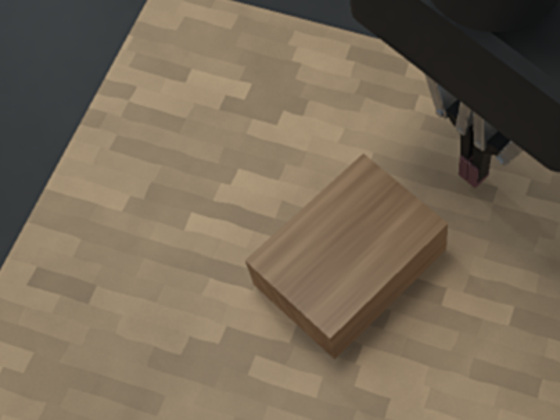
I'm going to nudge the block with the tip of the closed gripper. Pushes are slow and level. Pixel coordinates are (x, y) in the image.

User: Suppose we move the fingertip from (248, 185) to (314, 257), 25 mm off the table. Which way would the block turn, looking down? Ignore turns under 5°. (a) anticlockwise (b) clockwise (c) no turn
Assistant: a
